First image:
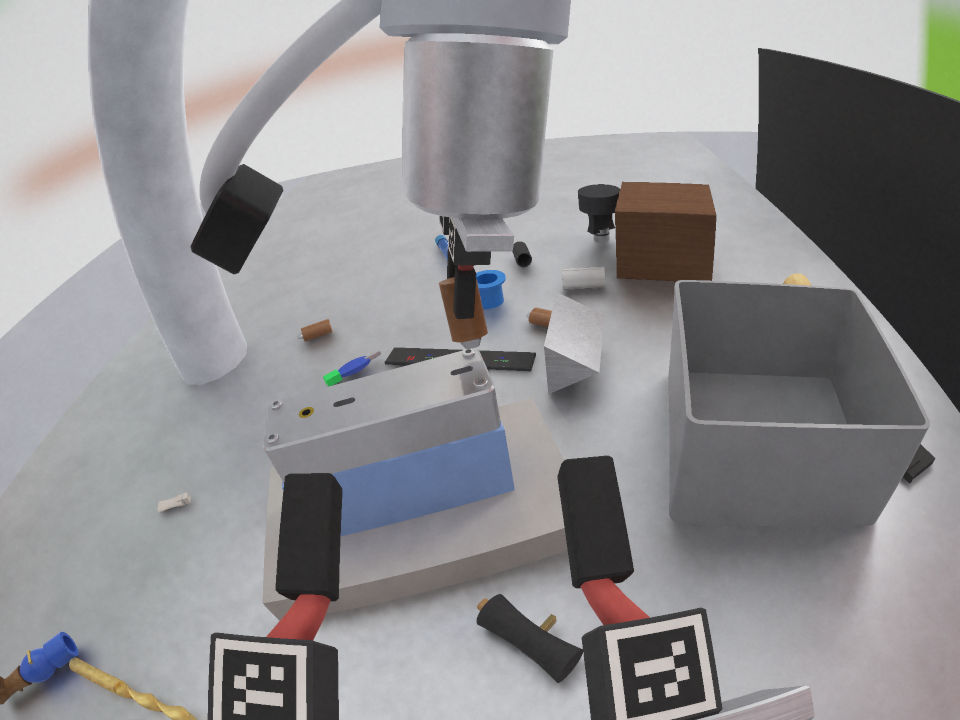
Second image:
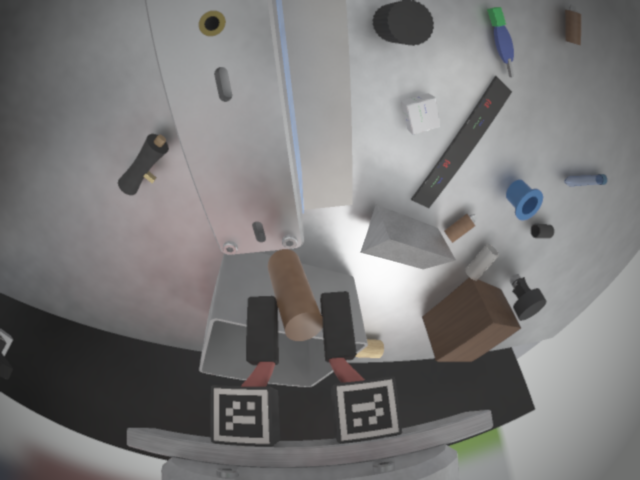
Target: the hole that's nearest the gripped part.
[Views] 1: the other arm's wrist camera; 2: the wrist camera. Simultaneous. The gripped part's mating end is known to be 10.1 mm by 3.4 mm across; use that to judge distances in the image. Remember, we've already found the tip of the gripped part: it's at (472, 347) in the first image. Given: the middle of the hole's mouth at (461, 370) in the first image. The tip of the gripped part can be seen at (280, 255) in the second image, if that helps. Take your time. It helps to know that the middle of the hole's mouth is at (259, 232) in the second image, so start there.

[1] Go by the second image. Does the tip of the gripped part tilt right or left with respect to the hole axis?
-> Left
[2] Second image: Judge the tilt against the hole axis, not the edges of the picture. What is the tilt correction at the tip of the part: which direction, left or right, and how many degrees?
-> Right, 13°
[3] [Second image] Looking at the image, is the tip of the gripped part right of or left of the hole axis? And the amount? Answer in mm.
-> 9.0 mm right
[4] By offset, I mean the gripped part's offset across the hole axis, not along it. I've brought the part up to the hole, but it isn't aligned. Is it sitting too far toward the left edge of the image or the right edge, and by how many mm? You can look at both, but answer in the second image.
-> The right edge, 9.0 mm
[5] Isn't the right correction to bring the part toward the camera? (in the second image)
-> Yes
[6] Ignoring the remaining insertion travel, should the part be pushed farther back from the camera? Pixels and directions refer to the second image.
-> No.
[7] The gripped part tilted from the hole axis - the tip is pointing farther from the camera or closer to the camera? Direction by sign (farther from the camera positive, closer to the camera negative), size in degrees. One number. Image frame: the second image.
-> 3
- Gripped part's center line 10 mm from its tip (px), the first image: (468, 327)
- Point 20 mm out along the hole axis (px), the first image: (453, 334)
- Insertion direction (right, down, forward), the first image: [0.15, 0.80, 0.58]
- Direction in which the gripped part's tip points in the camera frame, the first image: [0.20, 0.90, 0.38]
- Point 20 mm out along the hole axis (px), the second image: (254, 271)
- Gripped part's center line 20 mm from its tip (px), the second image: (293, 295)
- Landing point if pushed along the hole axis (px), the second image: (281, 244)
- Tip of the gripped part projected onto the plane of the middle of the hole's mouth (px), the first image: (474, 357)
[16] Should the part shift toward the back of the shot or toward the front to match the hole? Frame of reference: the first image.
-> Toward the front
